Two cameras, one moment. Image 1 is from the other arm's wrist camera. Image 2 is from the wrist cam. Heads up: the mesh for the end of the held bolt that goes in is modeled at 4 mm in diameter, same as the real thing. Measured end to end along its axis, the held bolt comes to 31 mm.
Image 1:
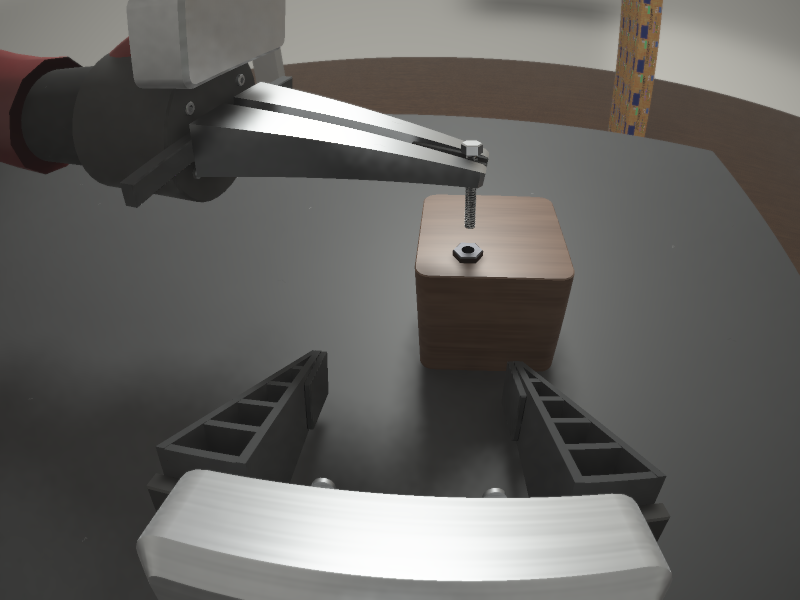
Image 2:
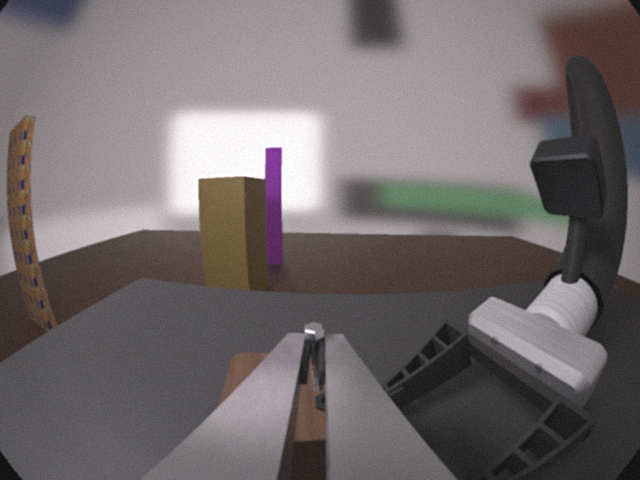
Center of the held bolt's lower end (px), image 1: (469, 226)
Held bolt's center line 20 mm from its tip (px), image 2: (315, 352)
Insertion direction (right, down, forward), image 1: [0.07, 0.74, 0.67]
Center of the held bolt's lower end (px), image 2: (318, 388)
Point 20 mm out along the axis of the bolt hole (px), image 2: (328, 367)
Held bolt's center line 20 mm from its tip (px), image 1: (471, 174)
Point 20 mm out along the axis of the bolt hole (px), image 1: (469, 201)
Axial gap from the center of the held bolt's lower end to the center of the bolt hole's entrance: 7.6 mm
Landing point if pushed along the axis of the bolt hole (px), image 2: (318, 399)
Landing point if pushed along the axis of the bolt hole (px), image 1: (469, 244)
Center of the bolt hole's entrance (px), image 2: (326, 399)
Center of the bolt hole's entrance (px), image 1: (468, 249)

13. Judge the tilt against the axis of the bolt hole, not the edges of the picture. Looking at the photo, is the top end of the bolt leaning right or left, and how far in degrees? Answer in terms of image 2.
Left, 4°
